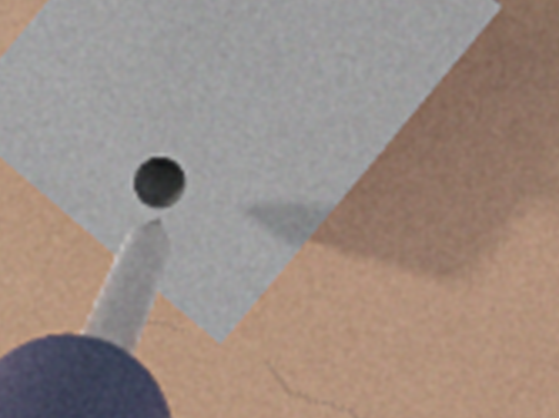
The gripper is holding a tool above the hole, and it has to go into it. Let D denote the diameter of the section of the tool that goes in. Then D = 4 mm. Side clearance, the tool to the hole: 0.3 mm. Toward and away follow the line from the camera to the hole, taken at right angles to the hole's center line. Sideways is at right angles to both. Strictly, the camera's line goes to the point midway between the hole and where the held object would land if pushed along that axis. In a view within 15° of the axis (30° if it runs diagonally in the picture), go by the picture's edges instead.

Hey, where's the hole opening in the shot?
[159, 182]

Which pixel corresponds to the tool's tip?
[158, 222]

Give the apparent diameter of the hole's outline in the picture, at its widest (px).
53 px

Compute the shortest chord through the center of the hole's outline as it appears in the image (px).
52 px

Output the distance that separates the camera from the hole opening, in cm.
13.6 cm

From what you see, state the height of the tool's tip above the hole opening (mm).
7.8 mm

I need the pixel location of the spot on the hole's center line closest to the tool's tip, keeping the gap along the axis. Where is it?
[145, 214]

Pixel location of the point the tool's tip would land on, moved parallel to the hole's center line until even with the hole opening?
[171, 190]
